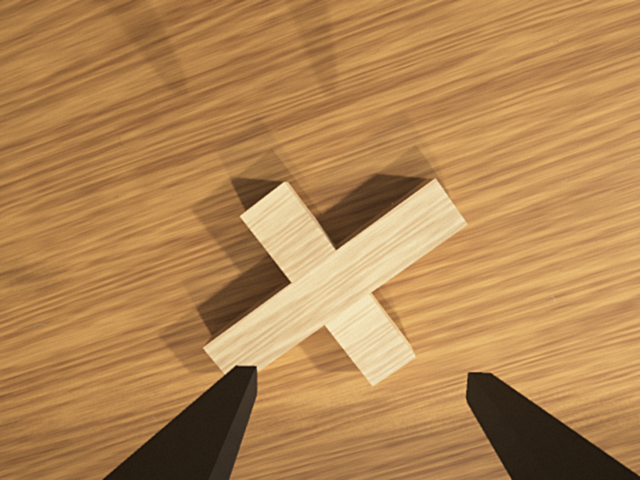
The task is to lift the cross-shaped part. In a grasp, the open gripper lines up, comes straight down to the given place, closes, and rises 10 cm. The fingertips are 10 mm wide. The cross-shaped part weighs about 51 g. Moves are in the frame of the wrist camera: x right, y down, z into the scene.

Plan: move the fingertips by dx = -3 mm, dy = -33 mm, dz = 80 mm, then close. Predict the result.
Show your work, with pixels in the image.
Open fingertips: [276, 254] and [398, 257]
Their height above the table: 5 mm
Way in: a finger hits the cross-shaped part at [401, 253].
Answer: A finger hits the cross-shaped part on the way in.

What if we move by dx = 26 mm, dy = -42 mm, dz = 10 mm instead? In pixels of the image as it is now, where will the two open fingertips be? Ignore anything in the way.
[343, 235] and [536, 238]

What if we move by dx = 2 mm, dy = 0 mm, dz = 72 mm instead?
[285, 324] and [412, 327]
